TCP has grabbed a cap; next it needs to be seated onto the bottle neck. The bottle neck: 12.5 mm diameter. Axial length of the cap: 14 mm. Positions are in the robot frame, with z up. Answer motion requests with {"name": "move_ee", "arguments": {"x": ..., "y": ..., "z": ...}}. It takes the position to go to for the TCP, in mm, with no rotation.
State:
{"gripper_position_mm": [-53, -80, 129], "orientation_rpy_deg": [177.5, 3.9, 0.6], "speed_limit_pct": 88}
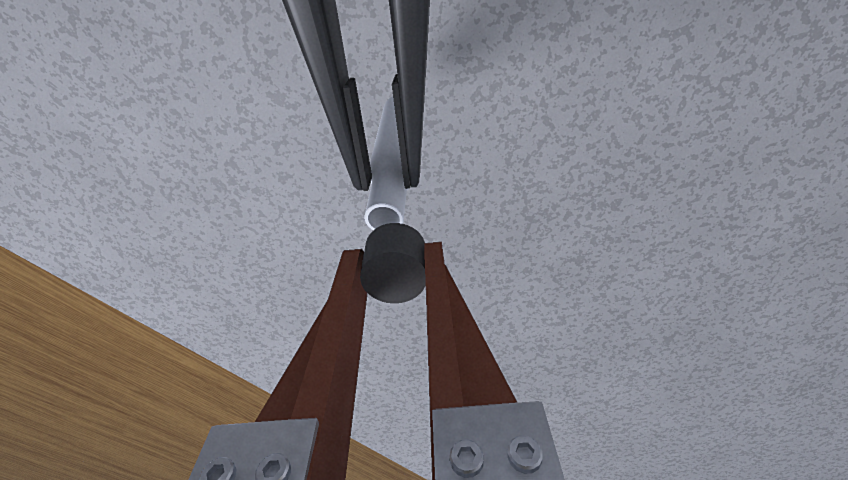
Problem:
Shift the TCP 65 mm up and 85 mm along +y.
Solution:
{"name": "move_ee", "arguments": {"x": -53, "y": 5, "z": 194}}
